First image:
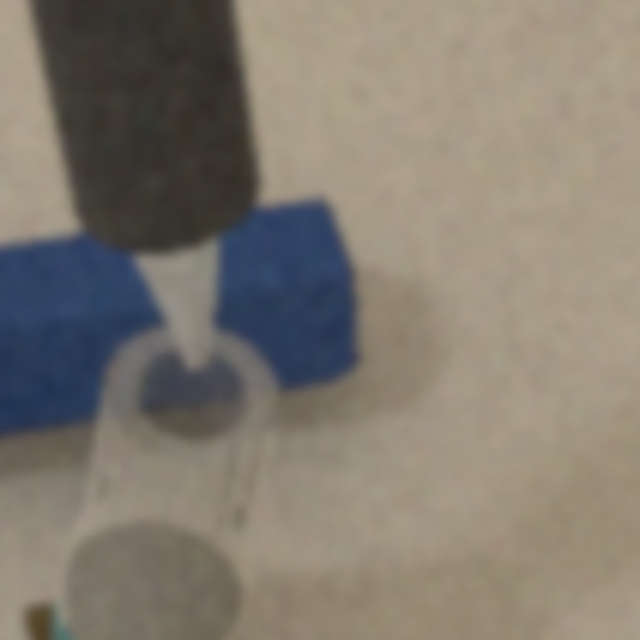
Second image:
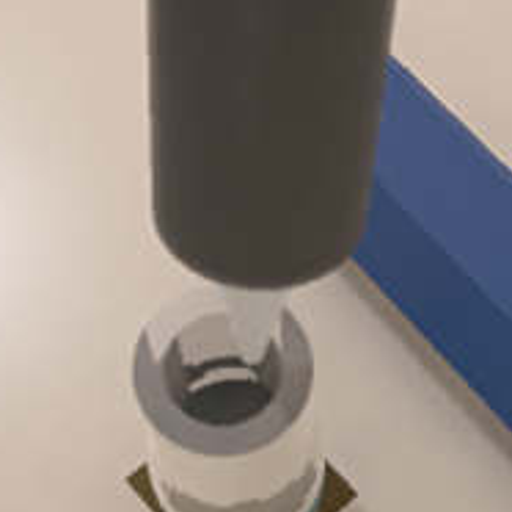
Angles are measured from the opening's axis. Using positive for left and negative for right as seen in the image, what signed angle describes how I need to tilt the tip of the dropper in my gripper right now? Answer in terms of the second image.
-5°
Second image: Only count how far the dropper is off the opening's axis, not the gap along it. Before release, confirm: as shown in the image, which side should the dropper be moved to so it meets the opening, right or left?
Left
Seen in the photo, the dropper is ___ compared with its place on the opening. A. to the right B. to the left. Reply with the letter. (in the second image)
A
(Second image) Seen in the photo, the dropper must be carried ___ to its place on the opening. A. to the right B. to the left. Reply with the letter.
B
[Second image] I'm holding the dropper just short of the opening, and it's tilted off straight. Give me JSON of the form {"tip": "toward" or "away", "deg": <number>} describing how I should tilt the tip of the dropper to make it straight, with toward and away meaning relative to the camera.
{"tip": "away", "deg": 17}
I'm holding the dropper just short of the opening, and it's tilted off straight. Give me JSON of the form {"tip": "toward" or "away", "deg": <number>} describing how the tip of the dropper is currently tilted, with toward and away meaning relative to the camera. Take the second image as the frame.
{"tip": "toward", "deg": 17}
